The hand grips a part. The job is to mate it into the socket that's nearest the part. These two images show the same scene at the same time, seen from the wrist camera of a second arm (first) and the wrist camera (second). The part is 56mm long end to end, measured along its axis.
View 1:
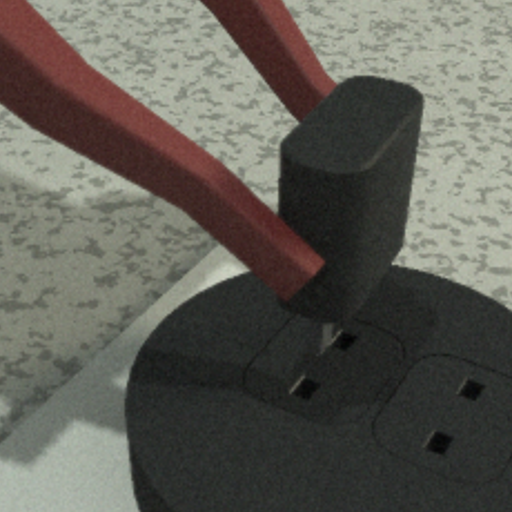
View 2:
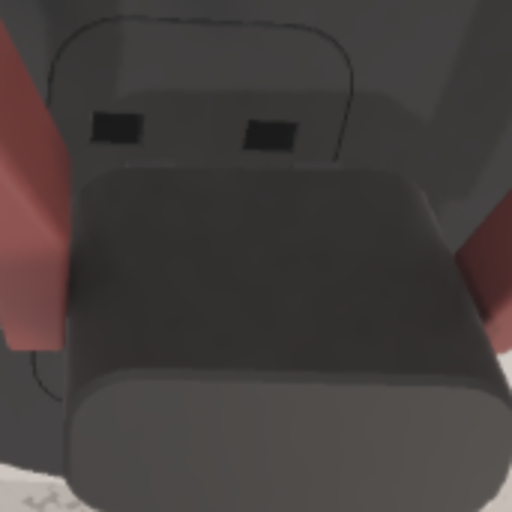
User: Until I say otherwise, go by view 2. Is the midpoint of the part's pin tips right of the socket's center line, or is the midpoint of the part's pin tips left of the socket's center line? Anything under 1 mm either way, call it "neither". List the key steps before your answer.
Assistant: Tip at (231, 172), socket at (193, 133)
Gap along the axis ≈ 10.6 mm
Pushed straight in, it lands at (223, 134)
Its miss has a component of 30.2 px right
Scale that way ≈ 7.15 px/mm
Offset = 30.2 / 7.15 = 4.2 mm
So: right

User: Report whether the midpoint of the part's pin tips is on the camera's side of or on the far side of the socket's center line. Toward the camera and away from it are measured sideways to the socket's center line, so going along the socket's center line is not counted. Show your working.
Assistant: View 2: tip at (231, 172), socket at (193, 133)
View 1: tip at (336, 322), socket at (325, 363)
Let g be the gap along the axis, d the offset away from view 2's camera, and s the offset to the right in view 2
s ≈ 4.2 mm
In view 2 it looks 6.1 mm out along the axis: 0.48 g + 0.88 d - 0.02 s = 6.1
In view 1 it looks 10.7 mm out along the axis: 0.75 g - 0.07 d + 0.65 s = 10.7
Solving: g = 10.7 mm, d = 1.2 mm
So: far side

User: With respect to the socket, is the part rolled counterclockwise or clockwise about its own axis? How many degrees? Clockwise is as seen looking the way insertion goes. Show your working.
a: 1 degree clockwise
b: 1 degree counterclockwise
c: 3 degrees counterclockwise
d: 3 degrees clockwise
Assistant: Across its tip, its midline runs from (127, 170) to (337, 173)
Matched to the socket, that would run from (127, 166) to (336, 178)
So it's rolled about 3° counterclockwise
So: c

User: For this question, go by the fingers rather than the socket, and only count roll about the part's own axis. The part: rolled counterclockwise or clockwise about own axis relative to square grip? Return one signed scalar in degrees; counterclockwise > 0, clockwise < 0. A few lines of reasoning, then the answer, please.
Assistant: Across its tip, its midline runs from (127, 170) to (337, 173)
Square in the fingers, that would run from (127, 170) to (337, 173)
So it's rolled about 0°
So: 0

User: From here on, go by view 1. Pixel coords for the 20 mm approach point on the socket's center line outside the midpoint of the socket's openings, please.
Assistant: (331, 302)

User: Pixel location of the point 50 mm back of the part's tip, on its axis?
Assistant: (353, 143)

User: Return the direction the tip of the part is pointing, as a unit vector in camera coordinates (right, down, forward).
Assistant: [-0.04, 0.71, 0.71]

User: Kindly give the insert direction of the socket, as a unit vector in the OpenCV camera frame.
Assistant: [-0.05, 0.71, 0.70]

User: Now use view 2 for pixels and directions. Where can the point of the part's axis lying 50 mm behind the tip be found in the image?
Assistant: (278, 416)

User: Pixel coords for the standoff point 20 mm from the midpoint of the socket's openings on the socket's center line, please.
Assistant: (205, 207)

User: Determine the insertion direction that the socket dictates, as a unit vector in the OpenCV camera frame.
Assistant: [0.05, -0.62, 0.79]

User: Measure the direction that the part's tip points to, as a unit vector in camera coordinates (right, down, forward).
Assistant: [0.07, -0.61, 0.79]

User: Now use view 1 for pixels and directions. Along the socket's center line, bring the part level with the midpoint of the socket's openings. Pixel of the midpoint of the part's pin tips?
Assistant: (332, 353)

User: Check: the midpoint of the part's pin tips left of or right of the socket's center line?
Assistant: right

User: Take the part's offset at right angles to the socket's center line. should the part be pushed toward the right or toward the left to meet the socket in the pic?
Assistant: toward the left

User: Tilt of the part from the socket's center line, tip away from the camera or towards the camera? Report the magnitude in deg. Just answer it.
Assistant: away, 1 degree
